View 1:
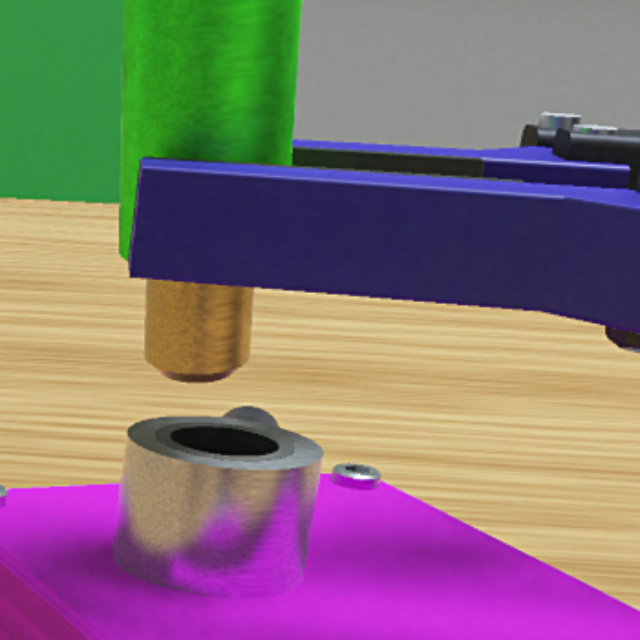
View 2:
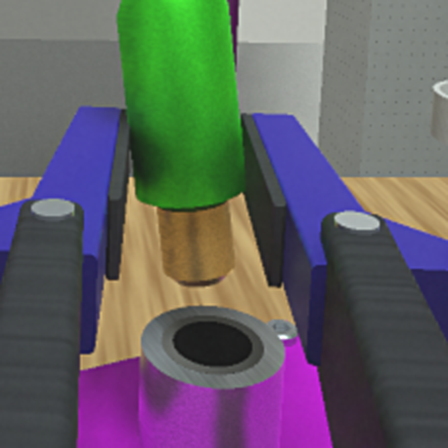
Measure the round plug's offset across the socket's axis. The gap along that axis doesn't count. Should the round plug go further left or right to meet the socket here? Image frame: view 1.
right
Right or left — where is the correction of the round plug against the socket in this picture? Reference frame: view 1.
Right
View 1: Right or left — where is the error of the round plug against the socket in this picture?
Left
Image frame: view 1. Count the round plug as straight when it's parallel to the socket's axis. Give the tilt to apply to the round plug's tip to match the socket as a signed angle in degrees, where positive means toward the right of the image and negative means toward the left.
-5°
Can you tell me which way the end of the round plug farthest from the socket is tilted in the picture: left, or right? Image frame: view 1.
Left
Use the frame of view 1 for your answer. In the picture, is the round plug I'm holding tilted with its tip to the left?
No
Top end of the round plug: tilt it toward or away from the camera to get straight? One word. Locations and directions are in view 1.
away
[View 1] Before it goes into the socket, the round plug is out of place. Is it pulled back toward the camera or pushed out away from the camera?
Pulled back
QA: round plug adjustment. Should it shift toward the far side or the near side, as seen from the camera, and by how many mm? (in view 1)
Far side, 2.4 mm
